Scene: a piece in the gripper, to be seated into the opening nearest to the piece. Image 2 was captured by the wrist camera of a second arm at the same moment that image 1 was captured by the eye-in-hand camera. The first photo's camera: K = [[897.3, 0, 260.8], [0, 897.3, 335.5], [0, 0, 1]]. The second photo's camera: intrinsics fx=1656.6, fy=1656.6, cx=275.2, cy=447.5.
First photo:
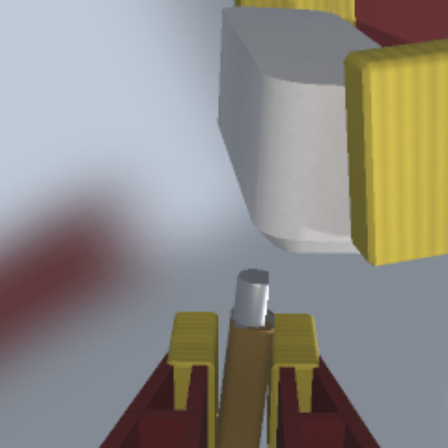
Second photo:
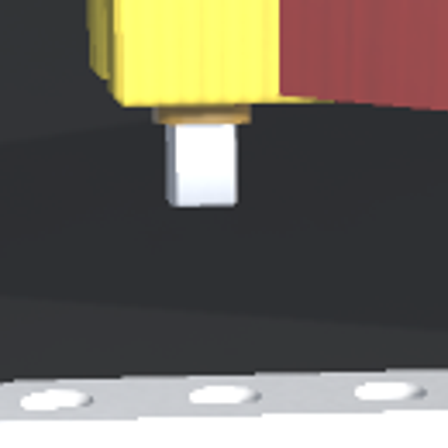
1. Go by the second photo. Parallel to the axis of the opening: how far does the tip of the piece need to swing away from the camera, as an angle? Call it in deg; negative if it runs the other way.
+3
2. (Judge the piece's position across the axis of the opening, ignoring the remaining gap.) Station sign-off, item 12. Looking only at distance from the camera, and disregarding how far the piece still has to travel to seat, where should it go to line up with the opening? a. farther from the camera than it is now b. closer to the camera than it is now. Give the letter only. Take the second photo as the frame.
b
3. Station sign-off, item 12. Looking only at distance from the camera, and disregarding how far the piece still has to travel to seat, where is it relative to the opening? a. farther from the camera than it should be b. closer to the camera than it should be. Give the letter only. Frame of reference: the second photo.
a
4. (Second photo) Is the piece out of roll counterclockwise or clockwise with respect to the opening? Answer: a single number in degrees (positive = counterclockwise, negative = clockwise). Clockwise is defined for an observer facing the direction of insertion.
+7
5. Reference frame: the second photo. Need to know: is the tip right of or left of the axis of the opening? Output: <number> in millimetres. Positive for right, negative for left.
-1.4
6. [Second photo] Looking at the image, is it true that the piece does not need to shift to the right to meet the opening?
No
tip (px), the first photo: x=257, y=276
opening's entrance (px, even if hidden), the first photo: x=293, y=175
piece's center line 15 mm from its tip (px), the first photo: x=244, y=379
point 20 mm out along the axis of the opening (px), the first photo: x=281, y=326
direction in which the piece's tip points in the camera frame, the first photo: [0.11, -0.88, -0.45]
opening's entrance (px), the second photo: x=225, y=396
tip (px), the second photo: x=202, y=203
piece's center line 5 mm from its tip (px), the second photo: x=201, y=133
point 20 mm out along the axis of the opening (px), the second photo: x=220, y=119
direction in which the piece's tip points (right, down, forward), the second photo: [0.01, 0.96, 0.26]
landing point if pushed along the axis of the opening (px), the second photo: x=206, y=384
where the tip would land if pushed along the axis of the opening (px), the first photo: x=264, y=171
